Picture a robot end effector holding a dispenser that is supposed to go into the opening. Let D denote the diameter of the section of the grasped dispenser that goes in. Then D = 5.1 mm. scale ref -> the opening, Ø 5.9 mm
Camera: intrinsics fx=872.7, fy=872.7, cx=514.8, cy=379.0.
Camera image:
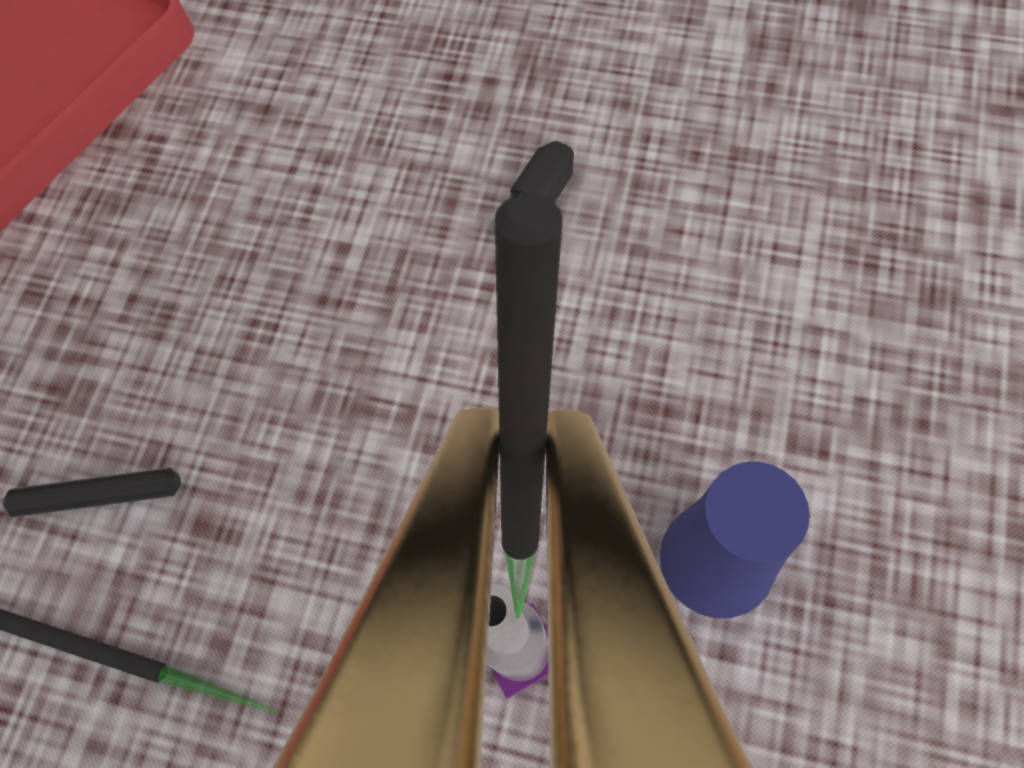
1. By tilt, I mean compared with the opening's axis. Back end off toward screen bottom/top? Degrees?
Toward screen top, 10°
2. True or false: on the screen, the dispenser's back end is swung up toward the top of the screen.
True
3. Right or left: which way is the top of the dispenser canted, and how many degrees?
Right, 4 degrees
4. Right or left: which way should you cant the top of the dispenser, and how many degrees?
Left, 4 degrees
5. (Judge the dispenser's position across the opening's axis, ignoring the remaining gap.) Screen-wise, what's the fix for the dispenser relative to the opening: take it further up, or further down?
Take it further up on the screen.
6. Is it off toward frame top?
No
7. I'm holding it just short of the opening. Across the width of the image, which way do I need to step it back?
To the left.
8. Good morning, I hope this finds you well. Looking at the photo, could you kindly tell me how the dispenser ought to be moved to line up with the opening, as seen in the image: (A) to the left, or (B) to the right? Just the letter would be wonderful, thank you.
A
